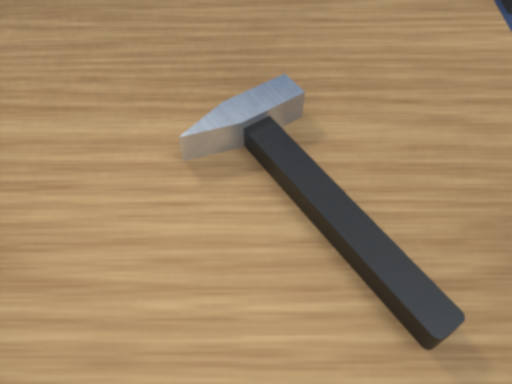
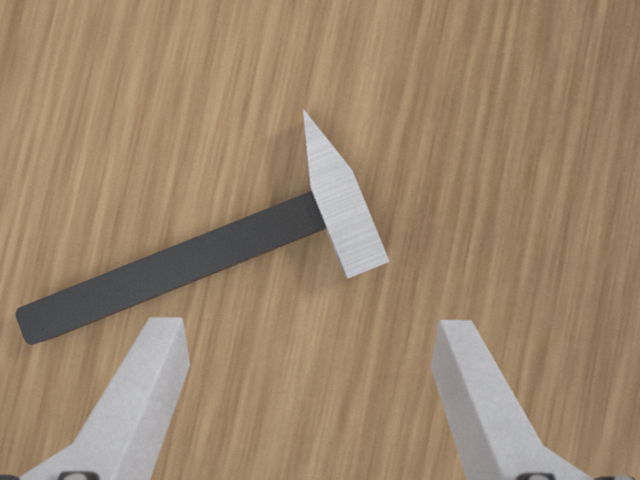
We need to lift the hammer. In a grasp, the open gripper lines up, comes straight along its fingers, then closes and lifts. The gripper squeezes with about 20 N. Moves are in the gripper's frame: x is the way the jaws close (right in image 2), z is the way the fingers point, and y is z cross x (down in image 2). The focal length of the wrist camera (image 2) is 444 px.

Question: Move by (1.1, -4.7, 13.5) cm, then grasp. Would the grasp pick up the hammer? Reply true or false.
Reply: false

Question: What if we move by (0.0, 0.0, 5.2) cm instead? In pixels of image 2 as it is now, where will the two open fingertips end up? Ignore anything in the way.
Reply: (221, 251) and (402, 253)

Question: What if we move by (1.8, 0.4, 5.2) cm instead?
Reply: (268, 259) and (446, 262)
